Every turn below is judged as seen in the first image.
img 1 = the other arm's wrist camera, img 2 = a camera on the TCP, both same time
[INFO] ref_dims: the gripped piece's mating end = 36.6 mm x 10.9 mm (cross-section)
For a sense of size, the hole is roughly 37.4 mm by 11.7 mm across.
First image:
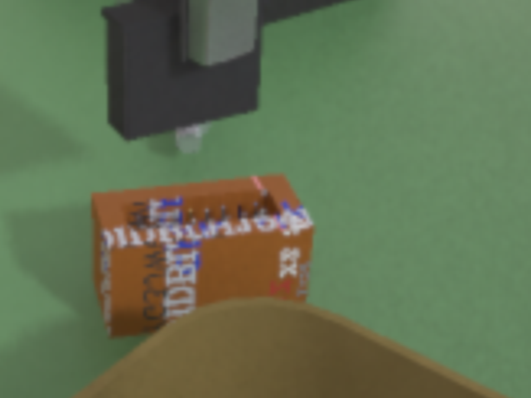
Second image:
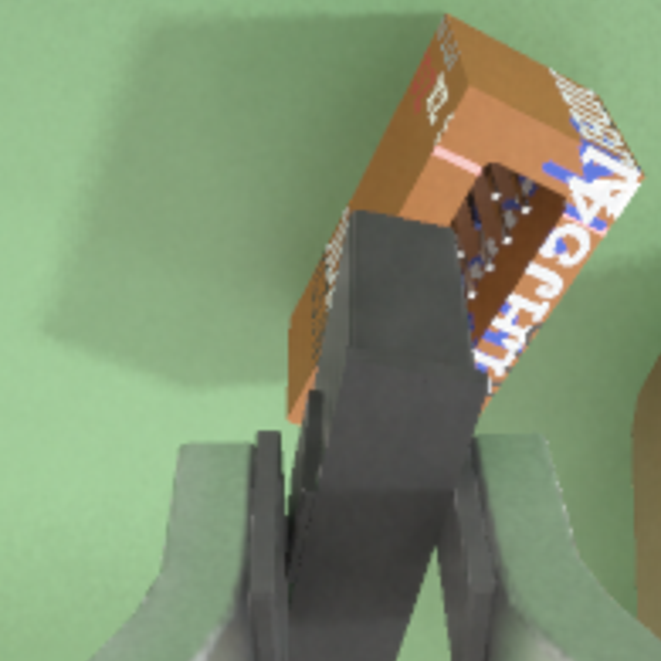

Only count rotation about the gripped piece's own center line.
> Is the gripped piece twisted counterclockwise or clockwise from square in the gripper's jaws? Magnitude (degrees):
clockwise, 12°

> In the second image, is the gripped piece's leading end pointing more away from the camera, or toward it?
away
